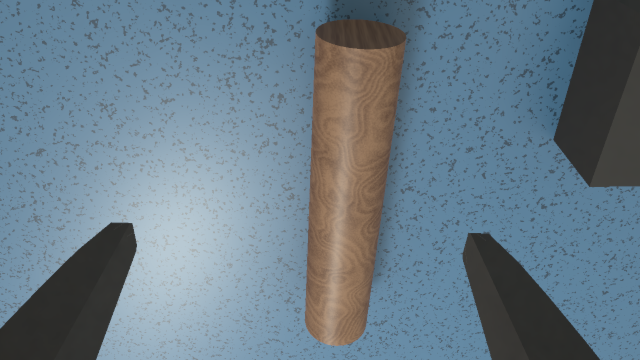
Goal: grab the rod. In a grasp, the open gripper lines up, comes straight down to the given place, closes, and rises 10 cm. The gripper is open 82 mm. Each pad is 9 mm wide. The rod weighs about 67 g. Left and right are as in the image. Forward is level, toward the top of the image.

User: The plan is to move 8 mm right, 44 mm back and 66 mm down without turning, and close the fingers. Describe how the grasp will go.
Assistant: It slips out as the fingers close.

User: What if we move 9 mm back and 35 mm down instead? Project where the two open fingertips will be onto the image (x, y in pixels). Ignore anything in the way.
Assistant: (173, 183) and (434, 192)

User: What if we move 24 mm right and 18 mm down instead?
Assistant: (242, 190) and (536, 200)
